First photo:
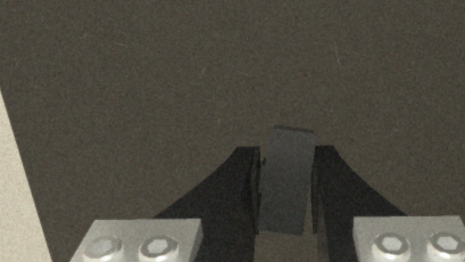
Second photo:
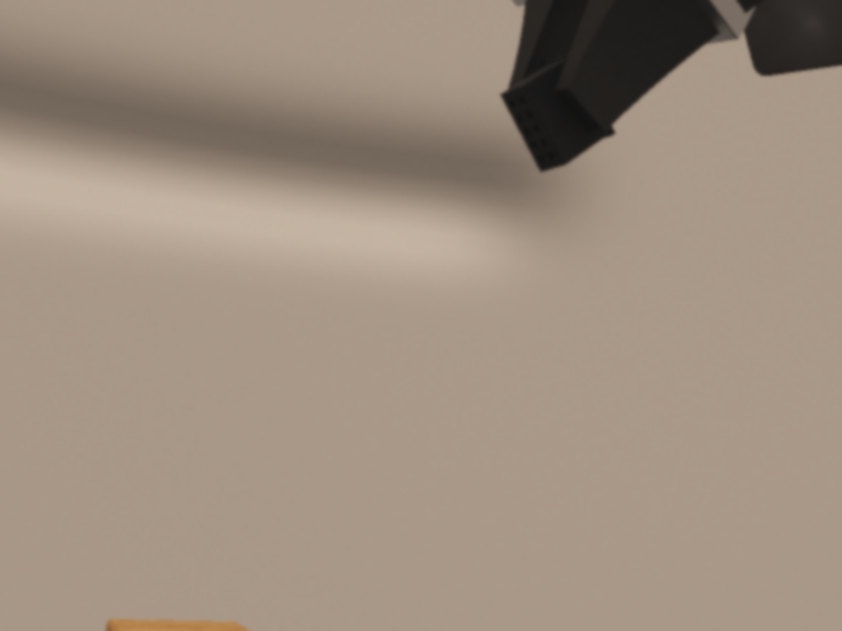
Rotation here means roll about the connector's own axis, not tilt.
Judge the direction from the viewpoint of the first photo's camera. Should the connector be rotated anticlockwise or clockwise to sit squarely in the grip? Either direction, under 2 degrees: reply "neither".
anticlockwise

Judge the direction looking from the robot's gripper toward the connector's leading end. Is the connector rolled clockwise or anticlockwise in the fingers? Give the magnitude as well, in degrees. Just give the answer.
8 degrees clockwise
